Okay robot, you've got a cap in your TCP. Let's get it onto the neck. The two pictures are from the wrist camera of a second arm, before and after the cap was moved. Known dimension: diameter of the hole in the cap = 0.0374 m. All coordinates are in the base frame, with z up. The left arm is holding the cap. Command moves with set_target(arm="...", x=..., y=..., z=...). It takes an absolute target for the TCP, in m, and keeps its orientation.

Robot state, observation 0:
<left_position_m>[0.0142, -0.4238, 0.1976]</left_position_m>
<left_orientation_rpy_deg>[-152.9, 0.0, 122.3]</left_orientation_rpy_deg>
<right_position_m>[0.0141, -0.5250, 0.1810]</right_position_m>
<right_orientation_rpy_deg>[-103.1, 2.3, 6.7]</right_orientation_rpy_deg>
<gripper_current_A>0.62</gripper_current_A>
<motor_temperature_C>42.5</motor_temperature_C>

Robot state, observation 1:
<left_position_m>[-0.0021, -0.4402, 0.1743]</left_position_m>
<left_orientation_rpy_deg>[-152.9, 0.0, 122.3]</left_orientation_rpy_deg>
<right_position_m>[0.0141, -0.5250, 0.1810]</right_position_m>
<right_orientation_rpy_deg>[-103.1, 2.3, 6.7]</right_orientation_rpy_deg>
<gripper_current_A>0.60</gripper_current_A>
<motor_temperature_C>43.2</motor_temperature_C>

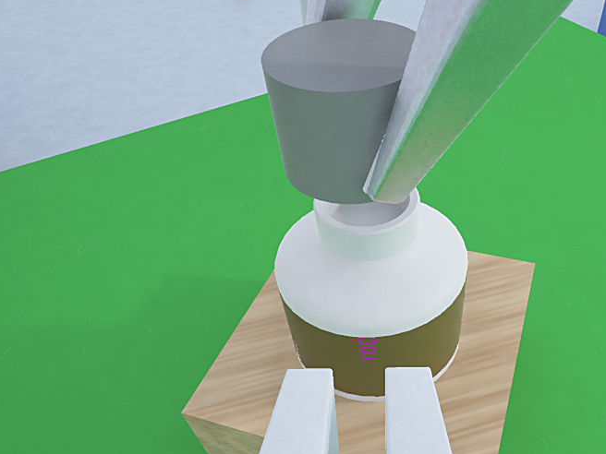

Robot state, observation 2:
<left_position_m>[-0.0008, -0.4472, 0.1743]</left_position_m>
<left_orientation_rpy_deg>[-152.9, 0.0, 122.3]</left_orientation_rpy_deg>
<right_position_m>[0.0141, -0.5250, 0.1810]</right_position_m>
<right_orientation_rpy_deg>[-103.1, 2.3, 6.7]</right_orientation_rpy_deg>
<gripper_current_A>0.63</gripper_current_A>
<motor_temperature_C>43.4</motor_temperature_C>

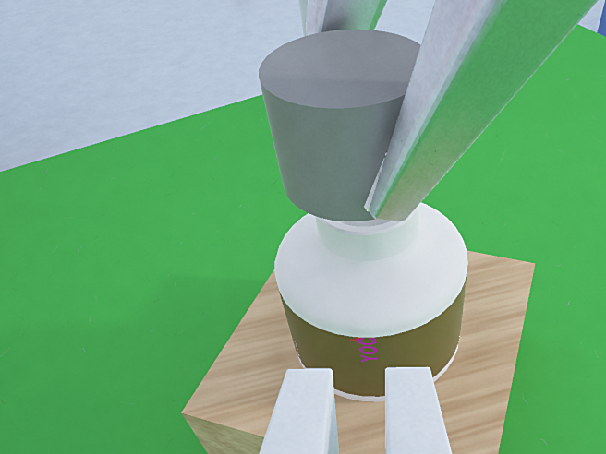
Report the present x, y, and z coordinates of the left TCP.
[-0.0008, -0.4472, 0.1743]

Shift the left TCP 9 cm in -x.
set_target(arm="left", x=-0.0908, y=-0.4472, z=0.1743)

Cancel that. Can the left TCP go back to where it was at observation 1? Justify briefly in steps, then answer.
Now at [-0.0008, -0.4472, 0.1743]
Move by [-0.0013, 0.0070, 0.0000]
x: -0.0008 - 0.0013 = -0.0021
y: -0.4472 + 0.0070 = -0.4402
z: 0.1743 + 0.0000 = 0.1743
Final answer: set_target(arm="left", x=-0.0021, y=-0.4402, z=0.1743)
